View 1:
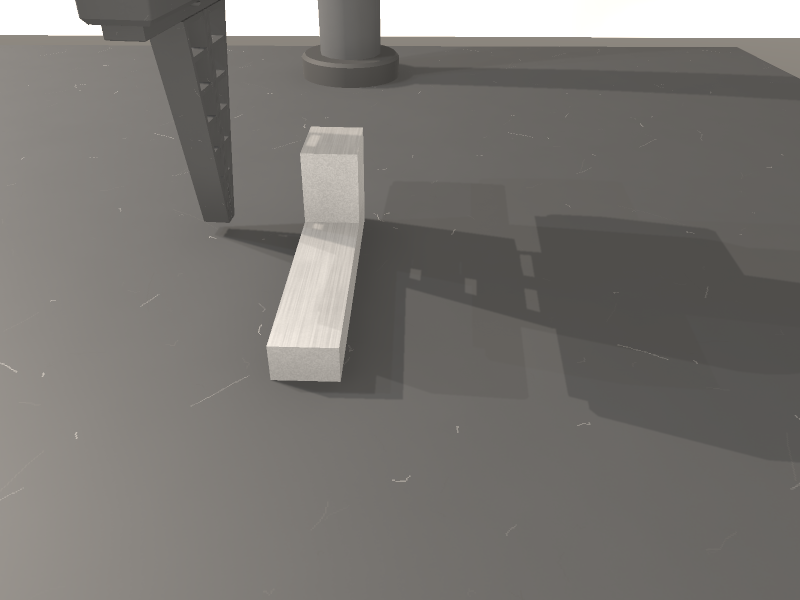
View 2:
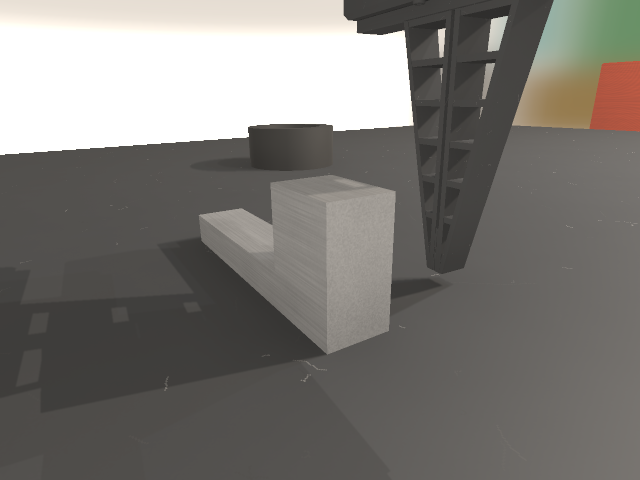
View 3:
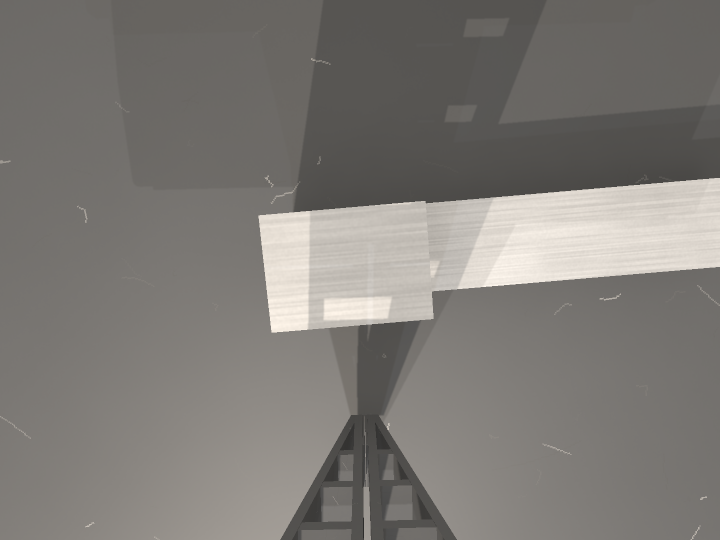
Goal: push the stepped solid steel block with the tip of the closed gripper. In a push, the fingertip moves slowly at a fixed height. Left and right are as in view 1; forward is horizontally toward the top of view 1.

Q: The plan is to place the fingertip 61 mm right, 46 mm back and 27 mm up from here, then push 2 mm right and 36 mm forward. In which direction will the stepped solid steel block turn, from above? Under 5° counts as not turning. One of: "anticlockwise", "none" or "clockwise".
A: none
